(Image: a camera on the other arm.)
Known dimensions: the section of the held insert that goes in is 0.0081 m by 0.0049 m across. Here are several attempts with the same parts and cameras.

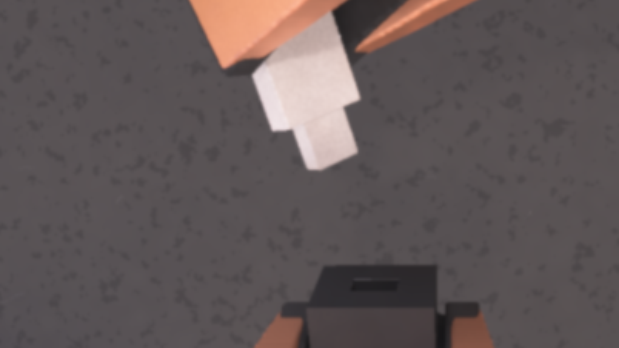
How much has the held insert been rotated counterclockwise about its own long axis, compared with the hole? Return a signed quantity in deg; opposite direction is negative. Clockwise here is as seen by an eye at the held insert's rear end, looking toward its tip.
+39
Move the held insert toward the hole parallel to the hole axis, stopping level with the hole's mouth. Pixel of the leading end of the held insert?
[340, 276]

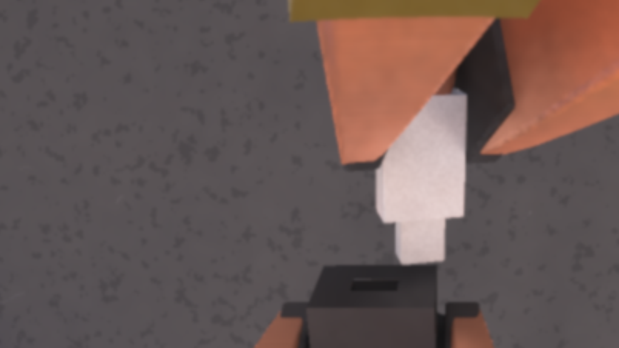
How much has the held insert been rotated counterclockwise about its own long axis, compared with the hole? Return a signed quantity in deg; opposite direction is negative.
+16
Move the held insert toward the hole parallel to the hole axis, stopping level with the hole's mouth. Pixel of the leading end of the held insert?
[420, 272]

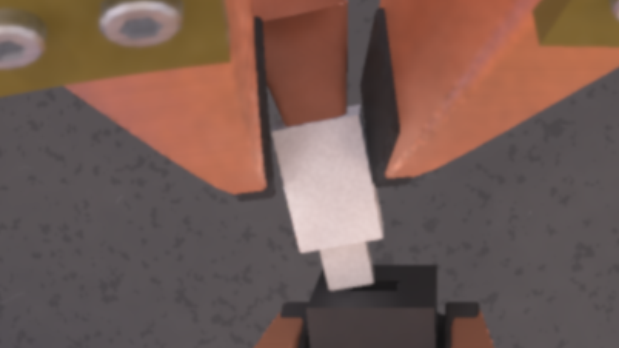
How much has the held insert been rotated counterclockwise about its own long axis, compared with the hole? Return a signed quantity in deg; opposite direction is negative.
+5
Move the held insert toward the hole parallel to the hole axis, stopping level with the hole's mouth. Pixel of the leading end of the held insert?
[352, 285]

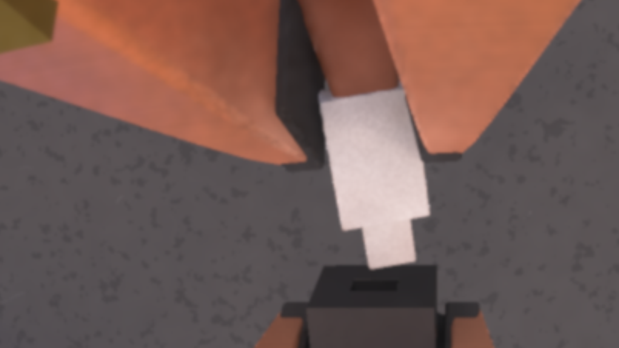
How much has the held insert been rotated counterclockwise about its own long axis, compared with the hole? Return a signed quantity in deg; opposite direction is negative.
+11
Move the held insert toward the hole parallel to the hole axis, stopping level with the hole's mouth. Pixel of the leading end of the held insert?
[392, 290]

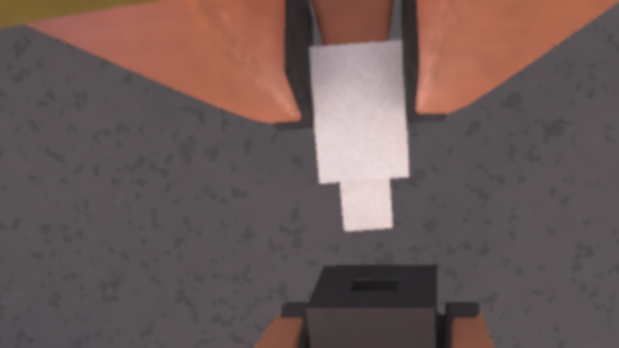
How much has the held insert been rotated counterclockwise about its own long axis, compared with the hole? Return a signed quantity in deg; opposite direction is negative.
+6
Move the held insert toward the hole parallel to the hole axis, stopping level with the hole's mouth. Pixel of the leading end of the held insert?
[372, 293]

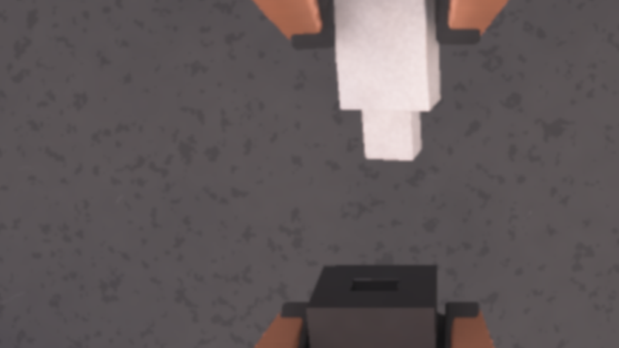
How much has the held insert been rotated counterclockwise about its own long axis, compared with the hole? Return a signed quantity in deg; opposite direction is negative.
-13
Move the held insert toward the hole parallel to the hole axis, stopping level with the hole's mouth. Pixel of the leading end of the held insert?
[398, 291]

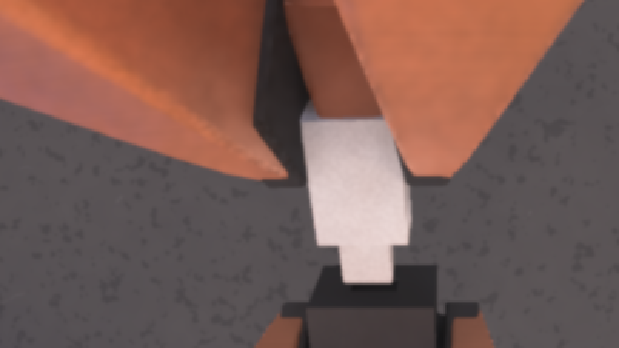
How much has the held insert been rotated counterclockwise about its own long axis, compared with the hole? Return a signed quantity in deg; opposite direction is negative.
-1
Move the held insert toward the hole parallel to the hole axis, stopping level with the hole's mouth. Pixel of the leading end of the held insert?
[370, 301]

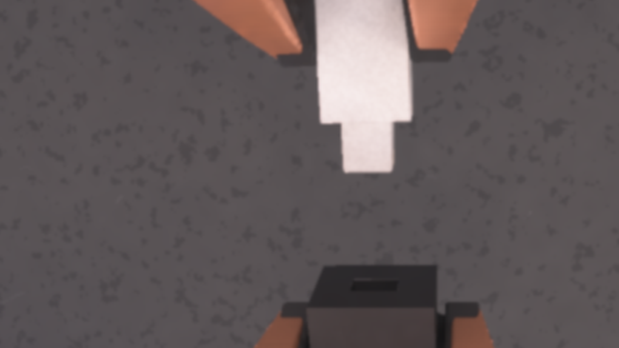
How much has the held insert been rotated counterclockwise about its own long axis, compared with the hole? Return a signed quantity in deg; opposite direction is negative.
0
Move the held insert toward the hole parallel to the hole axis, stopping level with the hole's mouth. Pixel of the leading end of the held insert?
[375, 284]
